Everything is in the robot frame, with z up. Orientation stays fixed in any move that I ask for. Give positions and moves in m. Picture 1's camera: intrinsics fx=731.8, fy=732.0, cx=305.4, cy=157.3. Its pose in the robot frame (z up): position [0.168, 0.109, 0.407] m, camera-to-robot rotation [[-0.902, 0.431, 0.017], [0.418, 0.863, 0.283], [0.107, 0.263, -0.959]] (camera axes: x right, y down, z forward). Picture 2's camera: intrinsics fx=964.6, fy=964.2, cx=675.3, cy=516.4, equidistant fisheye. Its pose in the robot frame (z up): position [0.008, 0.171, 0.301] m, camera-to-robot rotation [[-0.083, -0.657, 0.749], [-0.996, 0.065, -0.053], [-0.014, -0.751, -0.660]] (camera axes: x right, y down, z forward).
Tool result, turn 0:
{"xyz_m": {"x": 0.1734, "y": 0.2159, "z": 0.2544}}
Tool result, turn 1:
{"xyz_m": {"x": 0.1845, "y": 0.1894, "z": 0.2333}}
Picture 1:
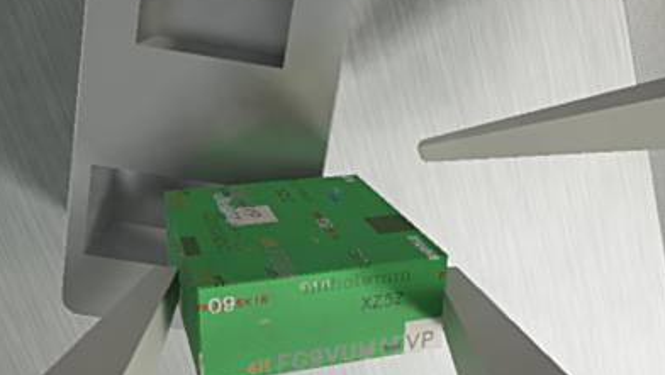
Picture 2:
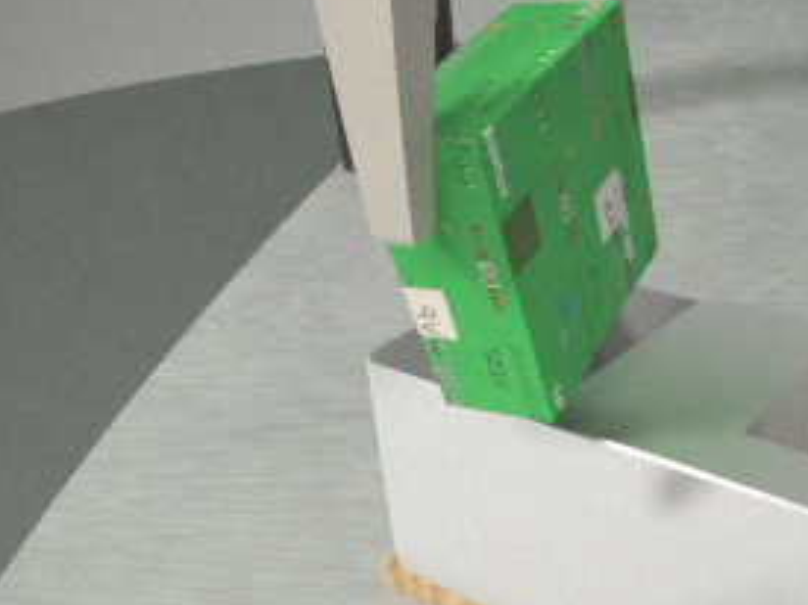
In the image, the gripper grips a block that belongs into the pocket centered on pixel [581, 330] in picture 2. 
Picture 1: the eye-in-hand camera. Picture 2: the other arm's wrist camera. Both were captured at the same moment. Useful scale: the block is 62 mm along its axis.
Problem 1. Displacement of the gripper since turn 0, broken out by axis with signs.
{"x": 0.0111, "y": -0.0265, "z": -0.0211}
